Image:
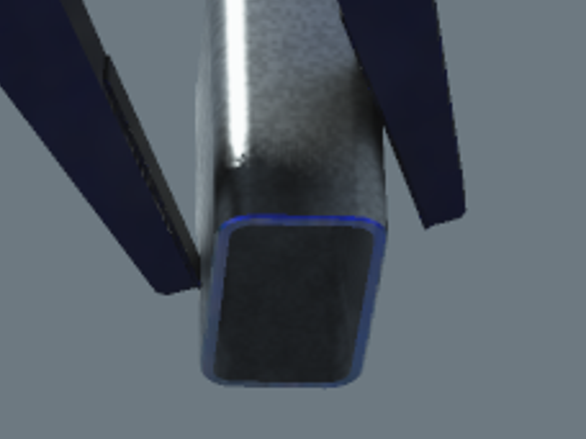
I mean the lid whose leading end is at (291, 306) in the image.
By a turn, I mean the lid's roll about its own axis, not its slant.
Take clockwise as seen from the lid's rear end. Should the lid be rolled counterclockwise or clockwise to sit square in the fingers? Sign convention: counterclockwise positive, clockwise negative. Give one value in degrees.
-22

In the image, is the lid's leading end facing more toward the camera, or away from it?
toward
